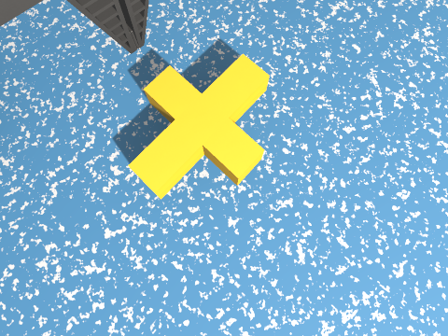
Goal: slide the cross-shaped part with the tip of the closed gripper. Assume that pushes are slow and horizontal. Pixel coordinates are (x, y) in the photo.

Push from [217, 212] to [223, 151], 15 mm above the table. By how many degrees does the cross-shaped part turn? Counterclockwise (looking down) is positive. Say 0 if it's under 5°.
17
